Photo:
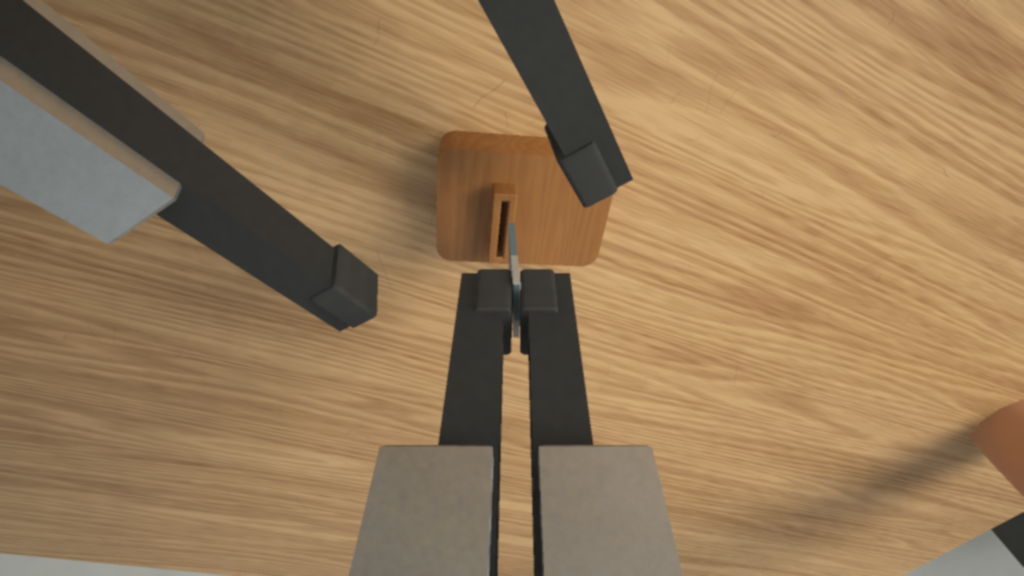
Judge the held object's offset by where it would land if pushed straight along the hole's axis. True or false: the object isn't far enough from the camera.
False
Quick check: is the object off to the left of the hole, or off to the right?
It's off to the right.
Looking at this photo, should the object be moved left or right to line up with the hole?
It should be moved left.
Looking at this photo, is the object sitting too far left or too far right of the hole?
It's sitting too far right.
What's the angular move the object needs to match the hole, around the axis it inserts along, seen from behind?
6 degrees clockwise
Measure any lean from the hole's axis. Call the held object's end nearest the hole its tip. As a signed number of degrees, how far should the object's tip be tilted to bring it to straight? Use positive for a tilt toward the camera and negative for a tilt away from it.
-5°
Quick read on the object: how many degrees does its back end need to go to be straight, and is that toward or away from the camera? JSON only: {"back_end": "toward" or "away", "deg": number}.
{"back_end": "toward", "deg": 5}
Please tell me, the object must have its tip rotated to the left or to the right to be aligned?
To the left.
